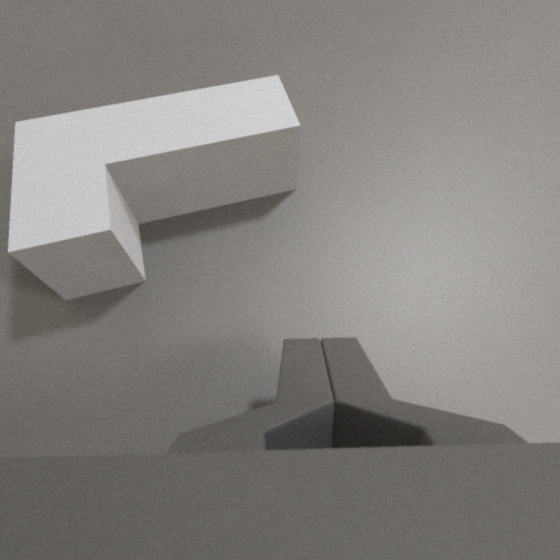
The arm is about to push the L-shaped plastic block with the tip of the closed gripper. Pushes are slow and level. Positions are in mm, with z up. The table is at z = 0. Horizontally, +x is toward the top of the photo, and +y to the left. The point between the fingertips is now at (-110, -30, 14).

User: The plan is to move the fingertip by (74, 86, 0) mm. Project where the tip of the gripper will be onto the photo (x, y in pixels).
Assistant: (44, 142)

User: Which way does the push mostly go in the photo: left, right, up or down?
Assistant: left

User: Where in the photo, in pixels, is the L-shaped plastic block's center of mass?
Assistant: (152, 174)

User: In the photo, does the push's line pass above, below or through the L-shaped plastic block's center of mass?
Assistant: Below it

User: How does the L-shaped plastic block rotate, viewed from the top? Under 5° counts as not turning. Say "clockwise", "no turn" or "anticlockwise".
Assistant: clockwise

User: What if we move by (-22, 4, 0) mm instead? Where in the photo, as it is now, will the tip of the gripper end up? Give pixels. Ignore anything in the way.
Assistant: (307, 472)

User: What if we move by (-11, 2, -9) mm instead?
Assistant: (308, 421)
